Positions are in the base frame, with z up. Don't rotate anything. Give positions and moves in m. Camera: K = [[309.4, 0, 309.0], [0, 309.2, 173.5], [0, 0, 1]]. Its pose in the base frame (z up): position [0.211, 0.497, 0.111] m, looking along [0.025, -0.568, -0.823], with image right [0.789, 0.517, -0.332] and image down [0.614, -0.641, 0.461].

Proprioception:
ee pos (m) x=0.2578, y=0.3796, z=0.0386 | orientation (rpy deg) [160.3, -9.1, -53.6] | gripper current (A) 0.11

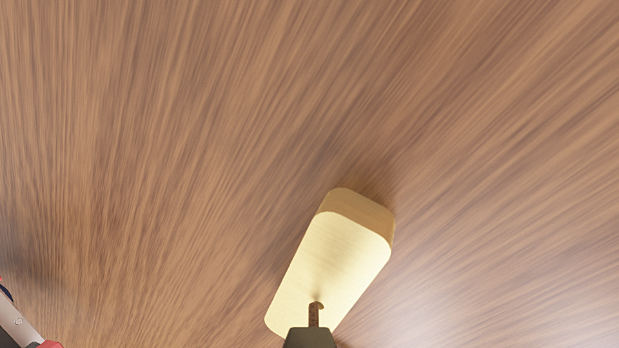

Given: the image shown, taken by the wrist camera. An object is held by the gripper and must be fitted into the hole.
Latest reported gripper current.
0.11 A

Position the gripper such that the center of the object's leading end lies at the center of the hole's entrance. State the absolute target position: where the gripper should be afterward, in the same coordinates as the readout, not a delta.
x=0.2601, y=0.3793, z=0.0368
